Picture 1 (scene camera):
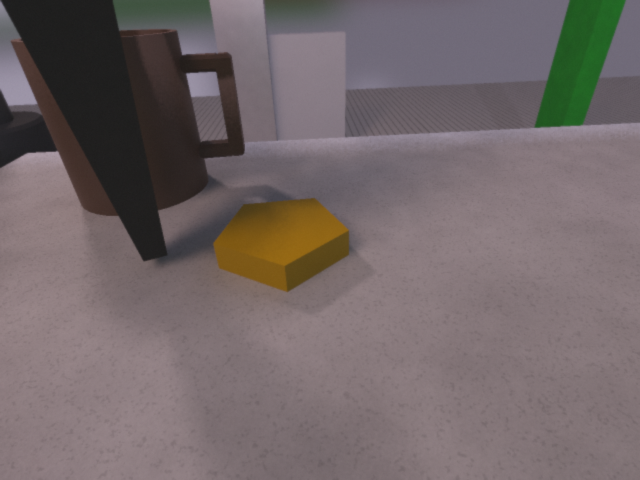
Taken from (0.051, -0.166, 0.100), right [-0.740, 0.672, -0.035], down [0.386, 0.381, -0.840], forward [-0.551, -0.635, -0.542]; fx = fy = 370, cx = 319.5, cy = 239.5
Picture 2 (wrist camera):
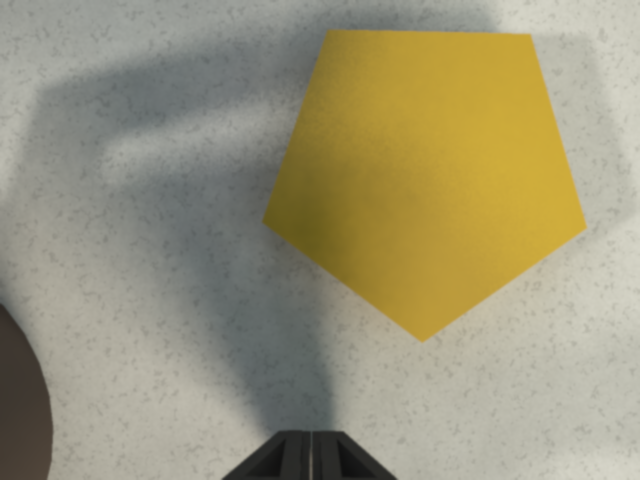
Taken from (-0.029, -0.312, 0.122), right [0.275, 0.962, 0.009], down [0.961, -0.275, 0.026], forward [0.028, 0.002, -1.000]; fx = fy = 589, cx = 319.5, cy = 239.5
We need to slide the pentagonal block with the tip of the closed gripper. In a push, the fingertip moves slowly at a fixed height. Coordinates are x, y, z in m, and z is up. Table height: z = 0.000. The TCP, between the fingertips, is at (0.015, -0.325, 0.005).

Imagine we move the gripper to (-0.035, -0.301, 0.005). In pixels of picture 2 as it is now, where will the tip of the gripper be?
(359, 181)

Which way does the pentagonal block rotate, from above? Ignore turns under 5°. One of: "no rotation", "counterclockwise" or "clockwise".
clockwise

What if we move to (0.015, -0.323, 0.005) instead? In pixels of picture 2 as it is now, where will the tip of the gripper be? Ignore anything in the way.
(320, 453)

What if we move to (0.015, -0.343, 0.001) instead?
(229, 471)
